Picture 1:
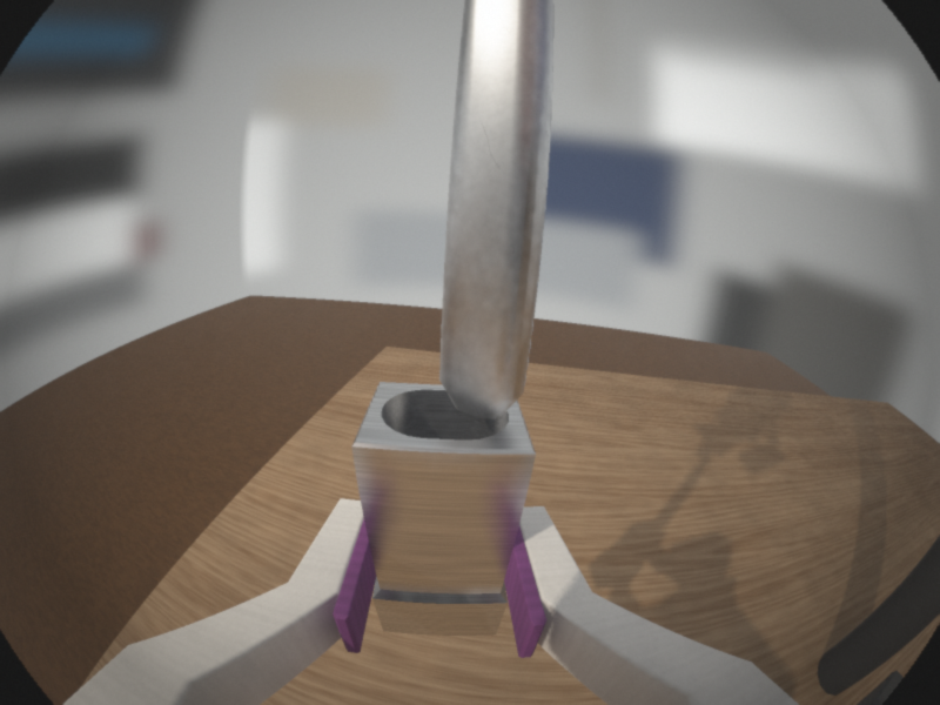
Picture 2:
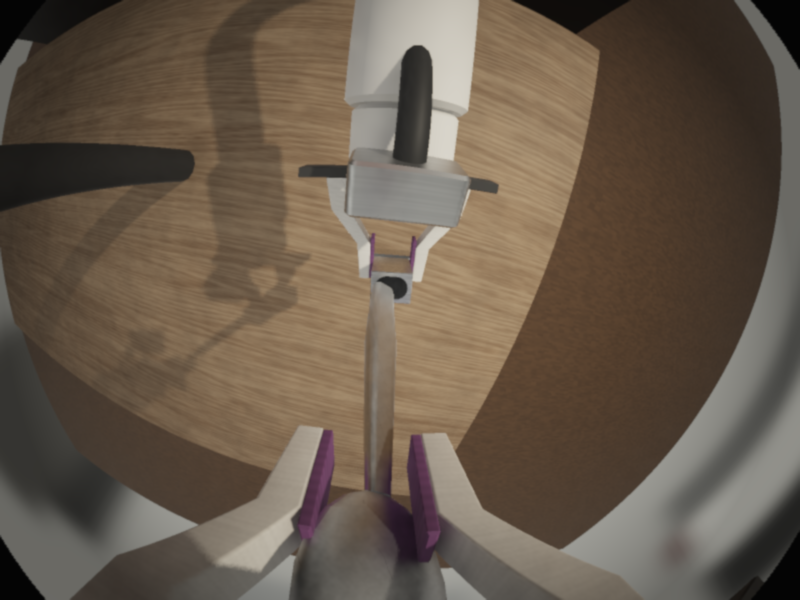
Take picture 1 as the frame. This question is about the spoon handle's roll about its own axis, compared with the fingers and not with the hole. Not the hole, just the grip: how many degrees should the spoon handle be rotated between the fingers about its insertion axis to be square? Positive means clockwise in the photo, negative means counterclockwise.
-28°
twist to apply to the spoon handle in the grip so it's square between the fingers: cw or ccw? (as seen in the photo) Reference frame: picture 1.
ccw
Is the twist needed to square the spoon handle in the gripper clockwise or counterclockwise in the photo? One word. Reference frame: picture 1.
counterclockwise
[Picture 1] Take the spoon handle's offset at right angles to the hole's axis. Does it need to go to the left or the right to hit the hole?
left
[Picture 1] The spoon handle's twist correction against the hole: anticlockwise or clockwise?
The twist correction is anticlockwise.
